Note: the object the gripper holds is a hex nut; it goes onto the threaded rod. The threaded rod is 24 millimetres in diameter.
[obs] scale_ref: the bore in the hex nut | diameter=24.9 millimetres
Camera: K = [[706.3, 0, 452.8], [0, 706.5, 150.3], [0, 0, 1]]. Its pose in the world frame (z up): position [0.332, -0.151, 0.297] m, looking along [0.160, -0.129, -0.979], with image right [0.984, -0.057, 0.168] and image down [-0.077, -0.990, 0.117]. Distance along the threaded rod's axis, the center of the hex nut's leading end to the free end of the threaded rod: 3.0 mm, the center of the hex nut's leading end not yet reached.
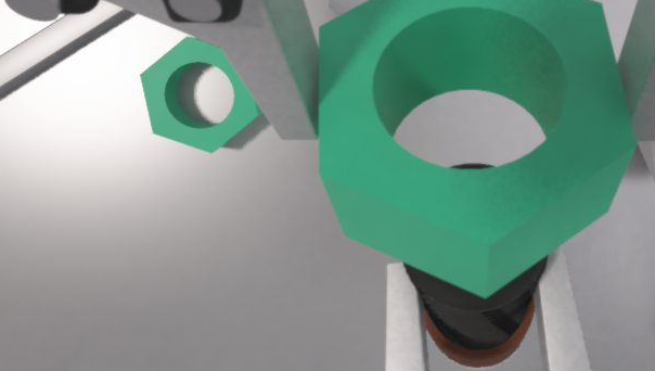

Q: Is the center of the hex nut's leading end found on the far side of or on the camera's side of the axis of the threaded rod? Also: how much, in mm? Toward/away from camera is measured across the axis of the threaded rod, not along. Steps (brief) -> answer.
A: Leading end at (469, 157), threaded rod at (473, 233)
Gap along the axis ≈ 3.0 mm
Pushed straight on, it lands at (469, 164)
Its miss has a component of 68.7 px away from the camera
Scale that way ≈ 6.22 px/mm
Offset = 68.7 / 6.22 = 11.0 mm
Answer: Far side, 11.0 mm

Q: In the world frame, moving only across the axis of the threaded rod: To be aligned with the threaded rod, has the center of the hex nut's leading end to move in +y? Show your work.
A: Move right ≈ 0.0 mm, along [0.98, 0.00, 0.18]
Move away from the camera ≈ -11.0 mm, along [0.09, 0.88, -0.47]
y: 0.0 × 0.0 + -11.0 × 0.88 = -9.7 mm
Answer: No

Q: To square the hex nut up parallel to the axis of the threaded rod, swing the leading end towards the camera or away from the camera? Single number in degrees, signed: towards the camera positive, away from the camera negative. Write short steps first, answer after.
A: Leading end at (469, 157)
20 mm back along its center line: (469, 84)
If it were straight, that would be at (466, 103)
The difference has a component of 19.0 px away from the camera
At about 7.11 px/mm, that's 19.0 / 7.11 = 2.7 mm
Its tail end leans asin(2.7 / 20) = 8° that way, so its leading end points towards the camera
Answer: -8

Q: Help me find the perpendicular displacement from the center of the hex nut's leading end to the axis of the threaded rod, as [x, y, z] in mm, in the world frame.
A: [-1.0, -9.7, 5.1]

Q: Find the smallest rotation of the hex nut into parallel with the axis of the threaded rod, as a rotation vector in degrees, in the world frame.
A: [7, -1, 2]

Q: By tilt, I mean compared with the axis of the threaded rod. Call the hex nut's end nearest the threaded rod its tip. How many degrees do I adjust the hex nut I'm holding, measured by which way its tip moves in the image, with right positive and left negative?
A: 2°

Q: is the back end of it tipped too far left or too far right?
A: right
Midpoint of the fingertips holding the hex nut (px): (469, 104)
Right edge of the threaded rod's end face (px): (545, 229)
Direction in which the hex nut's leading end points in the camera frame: [0.02, 0.48, 0.88]
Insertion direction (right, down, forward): [0.04, 0.35, 0.93]
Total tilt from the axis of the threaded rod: 8 degrees
